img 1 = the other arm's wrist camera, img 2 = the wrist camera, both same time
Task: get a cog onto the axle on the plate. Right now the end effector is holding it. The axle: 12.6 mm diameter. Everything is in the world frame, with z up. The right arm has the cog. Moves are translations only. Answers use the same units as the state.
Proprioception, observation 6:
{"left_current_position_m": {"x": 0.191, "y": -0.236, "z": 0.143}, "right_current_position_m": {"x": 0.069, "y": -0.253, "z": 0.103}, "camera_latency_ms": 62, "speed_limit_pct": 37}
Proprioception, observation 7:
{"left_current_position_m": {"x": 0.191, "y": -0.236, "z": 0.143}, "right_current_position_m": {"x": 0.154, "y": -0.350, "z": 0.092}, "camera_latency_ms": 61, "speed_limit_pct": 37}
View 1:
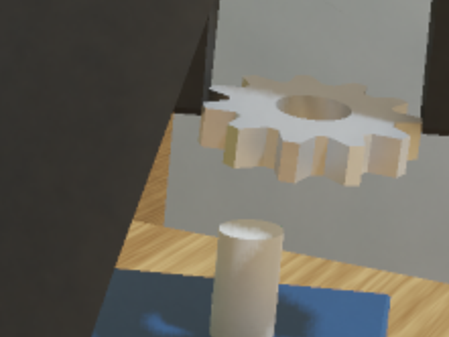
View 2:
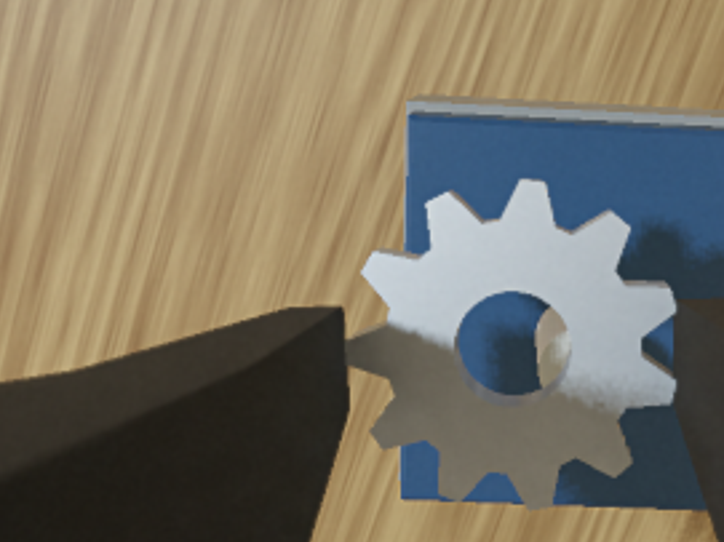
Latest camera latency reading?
61 ms
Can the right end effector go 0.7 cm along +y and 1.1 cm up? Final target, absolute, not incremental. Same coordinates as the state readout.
{"x": 0.154, "y": -0.343, "z": 0.103}
